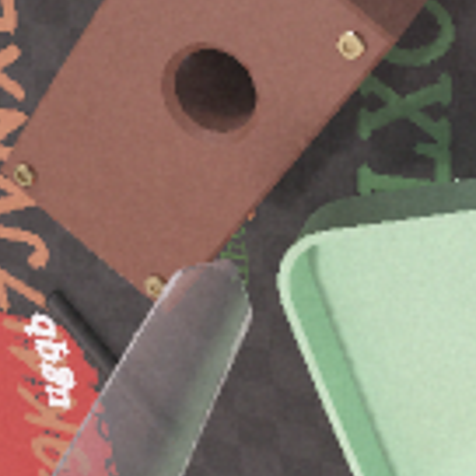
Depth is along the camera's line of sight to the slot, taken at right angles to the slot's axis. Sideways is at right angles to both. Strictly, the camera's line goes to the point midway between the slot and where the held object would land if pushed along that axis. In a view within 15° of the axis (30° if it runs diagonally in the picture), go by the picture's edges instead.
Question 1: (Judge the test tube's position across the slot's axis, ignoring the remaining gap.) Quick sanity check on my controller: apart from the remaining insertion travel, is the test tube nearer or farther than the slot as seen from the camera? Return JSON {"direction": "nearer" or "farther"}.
{"direction": "farther"}
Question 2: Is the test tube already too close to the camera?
No
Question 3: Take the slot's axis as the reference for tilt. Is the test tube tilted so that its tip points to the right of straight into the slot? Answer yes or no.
no
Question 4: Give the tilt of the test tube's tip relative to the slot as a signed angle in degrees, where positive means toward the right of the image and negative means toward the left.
-3°
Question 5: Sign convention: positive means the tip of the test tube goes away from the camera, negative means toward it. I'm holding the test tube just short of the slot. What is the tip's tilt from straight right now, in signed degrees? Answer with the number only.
9
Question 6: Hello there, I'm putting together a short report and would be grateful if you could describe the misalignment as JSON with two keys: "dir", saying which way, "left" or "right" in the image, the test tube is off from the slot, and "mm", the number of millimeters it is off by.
{"dir": "right", "mm": 23}
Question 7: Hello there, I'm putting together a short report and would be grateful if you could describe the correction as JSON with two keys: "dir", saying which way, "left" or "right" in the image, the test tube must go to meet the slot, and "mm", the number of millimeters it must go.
{"dir": "left", "mm": 23}
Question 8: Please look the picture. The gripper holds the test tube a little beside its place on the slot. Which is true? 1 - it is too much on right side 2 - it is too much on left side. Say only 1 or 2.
1
